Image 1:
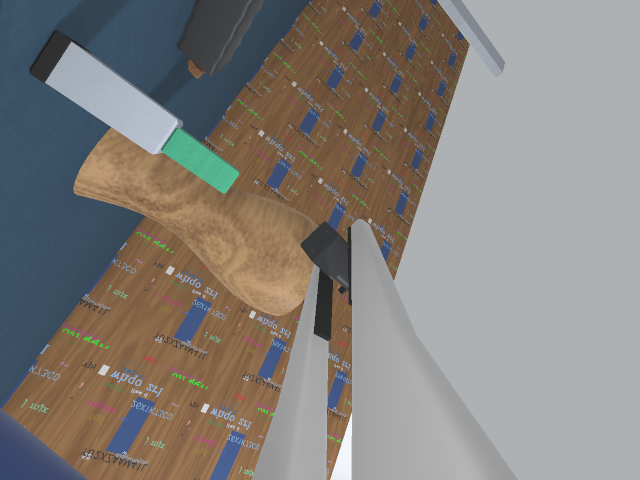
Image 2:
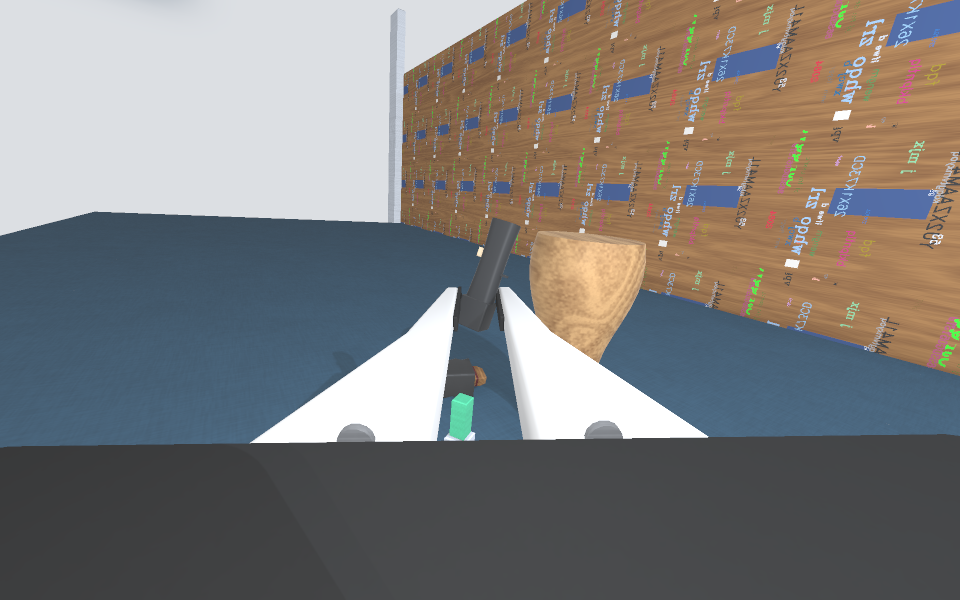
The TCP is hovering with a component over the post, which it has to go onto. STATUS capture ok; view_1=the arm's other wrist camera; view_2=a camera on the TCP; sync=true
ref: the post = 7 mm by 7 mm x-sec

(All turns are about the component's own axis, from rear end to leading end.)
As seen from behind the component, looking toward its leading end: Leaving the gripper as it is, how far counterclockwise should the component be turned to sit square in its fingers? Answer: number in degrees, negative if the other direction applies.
23
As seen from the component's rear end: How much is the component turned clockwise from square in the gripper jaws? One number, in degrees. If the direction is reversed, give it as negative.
23
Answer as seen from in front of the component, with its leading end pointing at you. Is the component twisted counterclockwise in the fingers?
Yes
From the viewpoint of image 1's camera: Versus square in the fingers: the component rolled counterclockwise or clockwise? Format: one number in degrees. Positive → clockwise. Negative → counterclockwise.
-23
